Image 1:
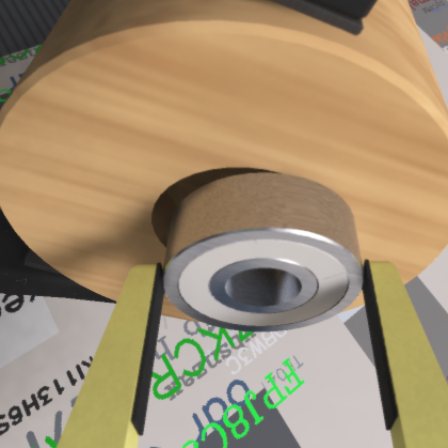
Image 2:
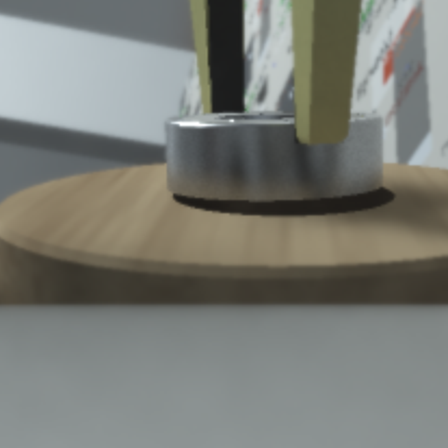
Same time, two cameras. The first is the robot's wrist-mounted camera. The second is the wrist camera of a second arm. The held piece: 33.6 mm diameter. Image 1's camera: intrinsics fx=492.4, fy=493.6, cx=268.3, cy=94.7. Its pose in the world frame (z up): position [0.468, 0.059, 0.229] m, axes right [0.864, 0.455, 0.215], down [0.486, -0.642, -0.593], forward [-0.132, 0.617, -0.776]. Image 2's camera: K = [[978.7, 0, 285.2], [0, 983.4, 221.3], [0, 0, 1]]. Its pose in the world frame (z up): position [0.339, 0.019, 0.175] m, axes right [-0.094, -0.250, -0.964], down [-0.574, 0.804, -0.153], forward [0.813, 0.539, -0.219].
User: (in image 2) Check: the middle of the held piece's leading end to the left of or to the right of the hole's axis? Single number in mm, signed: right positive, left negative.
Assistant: -1.4

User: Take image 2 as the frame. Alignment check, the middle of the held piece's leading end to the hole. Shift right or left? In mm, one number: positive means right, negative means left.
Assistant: 1.4

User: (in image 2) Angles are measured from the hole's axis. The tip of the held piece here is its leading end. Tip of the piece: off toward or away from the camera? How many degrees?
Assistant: Toward, 2°

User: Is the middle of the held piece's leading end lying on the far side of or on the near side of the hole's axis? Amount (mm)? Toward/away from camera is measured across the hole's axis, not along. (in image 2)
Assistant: far side, 3.2 mm

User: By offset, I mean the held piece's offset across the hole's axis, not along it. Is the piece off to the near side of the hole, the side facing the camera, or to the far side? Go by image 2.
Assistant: far
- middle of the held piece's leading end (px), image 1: [262, 232]
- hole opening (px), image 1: [244, 228]
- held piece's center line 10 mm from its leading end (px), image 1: [263, 284]
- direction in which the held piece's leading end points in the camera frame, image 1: [-0.02, -0.65, 0.76]
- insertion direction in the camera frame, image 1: [0.02, -0.65, 0.76]
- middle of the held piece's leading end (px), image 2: [275, 185]
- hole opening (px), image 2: [283, 194]
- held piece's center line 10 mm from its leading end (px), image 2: [273, 120]
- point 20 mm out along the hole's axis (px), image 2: [283, 61]
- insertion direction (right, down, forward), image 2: [0.00, 0.98, 0.20]
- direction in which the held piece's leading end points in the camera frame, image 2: [0.02, 0.99, 0.17]
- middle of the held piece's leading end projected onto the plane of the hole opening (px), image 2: [275, 190]
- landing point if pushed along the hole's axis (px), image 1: [263, 228]

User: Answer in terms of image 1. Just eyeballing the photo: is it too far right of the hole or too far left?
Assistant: It's too far right.

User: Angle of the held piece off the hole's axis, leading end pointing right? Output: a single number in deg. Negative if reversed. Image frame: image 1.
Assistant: -2

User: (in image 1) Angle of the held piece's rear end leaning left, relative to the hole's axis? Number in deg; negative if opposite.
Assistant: -2
